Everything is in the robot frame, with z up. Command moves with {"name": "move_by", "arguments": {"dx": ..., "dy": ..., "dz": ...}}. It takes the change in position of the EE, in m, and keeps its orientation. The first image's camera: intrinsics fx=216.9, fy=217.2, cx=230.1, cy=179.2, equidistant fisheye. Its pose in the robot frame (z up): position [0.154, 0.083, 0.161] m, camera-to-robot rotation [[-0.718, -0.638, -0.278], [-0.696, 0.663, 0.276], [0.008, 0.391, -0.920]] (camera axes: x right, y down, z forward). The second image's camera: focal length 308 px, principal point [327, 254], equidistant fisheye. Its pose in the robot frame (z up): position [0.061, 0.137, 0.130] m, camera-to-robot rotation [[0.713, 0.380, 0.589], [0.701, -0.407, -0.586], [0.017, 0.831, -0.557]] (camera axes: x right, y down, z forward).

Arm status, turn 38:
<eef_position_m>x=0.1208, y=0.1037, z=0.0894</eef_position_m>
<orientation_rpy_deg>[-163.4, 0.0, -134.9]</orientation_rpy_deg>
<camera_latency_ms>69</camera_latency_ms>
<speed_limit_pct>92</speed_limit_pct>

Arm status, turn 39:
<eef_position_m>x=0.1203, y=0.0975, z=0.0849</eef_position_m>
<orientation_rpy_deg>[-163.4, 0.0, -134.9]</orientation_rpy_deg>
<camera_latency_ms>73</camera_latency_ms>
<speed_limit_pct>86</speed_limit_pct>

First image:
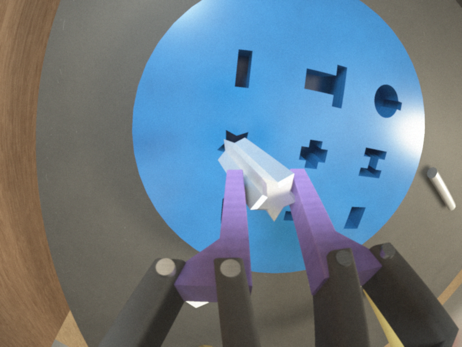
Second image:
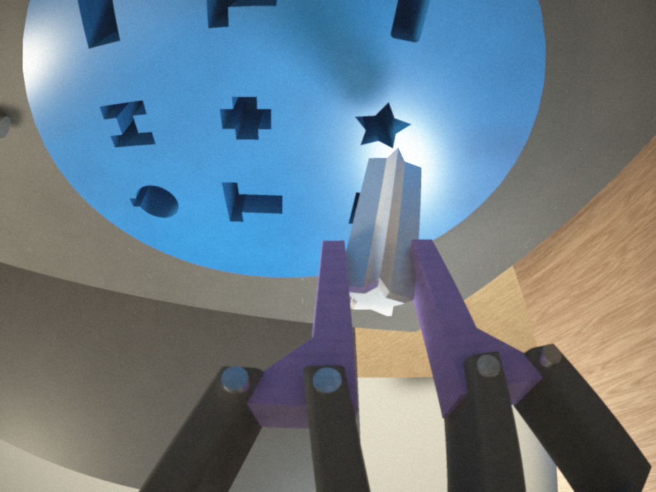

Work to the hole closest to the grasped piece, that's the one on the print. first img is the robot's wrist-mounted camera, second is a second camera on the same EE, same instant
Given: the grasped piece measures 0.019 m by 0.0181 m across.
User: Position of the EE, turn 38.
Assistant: x=0.1208, y=0.1037, z=0.0894
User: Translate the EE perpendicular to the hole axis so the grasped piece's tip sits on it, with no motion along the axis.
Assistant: {"name": "move_by", "arguments": {"dx": -0.0026, "dy": 0.0005, "dz": 0.0000}}
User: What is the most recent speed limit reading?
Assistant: 86%
